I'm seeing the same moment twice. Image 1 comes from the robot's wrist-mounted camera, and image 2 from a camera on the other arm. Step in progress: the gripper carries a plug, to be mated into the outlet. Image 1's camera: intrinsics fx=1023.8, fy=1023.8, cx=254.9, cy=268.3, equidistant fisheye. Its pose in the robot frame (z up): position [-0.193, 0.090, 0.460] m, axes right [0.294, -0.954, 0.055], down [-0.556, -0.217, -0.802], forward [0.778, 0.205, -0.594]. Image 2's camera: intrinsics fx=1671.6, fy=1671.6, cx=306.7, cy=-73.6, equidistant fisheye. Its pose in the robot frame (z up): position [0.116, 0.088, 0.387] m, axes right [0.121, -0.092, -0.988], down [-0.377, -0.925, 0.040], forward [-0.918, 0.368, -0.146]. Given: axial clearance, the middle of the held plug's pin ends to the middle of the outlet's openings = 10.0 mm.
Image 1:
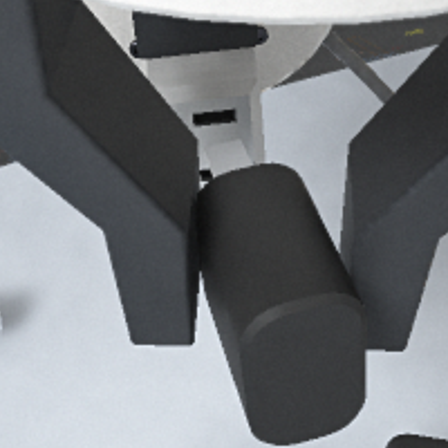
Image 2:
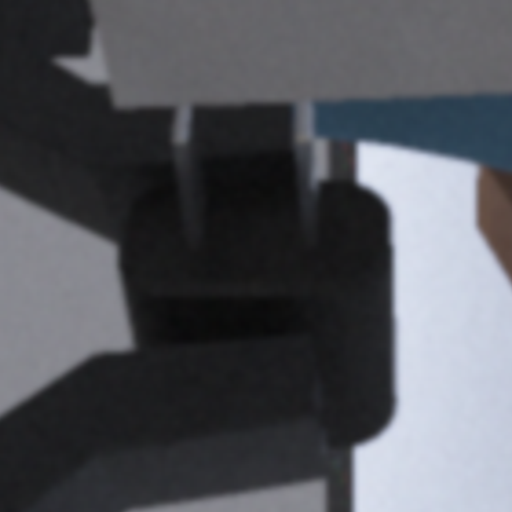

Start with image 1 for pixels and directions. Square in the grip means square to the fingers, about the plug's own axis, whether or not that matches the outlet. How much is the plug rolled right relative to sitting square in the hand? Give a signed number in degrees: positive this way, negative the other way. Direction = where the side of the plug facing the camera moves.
-5
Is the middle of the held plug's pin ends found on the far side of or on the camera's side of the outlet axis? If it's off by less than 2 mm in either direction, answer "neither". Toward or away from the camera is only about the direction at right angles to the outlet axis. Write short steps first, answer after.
Image 1: tip at (225, 174), outlet at (217, 146)
Image 2: tip at (242, 118), outlet at (248, 50)
Let g be the gap along the axis, d the offset away from image 1's camera, and s the offset to the right in image 1
s ≈ 0.8 mm
In image 1 it looks 5.0 mm out along the axis: 0.61 g + 0.79 d = 5.0
In image 2 it looks -1.5 mm across the axis (right is positive): 0.99 d - 0.14 s = -1.5
Solving: g = 10.0 mm, d = -1.4 mm
So: neither
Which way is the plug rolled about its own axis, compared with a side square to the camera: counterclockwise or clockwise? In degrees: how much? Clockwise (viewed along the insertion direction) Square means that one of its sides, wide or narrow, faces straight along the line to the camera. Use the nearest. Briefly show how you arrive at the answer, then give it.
Across its tip, its midline runs from (207, 178) to (243, 170)
Square to the camera, that would run from (208, 181) to (242, 167)
So it's rolled about 11° clockwise
So: Clockwise, 11 degrees
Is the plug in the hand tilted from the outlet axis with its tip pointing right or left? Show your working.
Tip at (225, 174)
30 mm back along its center line: (274, 295)
If it were straight, that would be at (241, 302)
The difference has a component of 33.2 px right
At about 6.71 px/mm, that's 33.2 / 6.71 = 4.9 mm
Its rear end leans asin(4.9 / 30) = 9° that way, so its tip points left
So: Left
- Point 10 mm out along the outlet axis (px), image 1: (222, 181)
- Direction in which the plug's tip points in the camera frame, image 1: [-0.26, -0.67, 0.70]
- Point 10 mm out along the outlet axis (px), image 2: (256, 112)
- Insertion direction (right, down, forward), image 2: [-0.06, -0.70, -0.71]
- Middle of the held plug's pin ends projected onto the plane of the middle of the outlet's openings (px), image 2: (233, 56)
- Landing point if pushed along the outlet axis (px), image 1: (221, 139)
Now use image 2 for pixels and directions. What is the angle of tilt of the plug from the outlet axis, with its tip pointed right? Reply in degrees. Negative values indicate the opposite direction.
2
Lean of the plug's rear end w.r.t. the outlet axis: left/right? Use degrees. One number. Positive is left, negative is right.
2
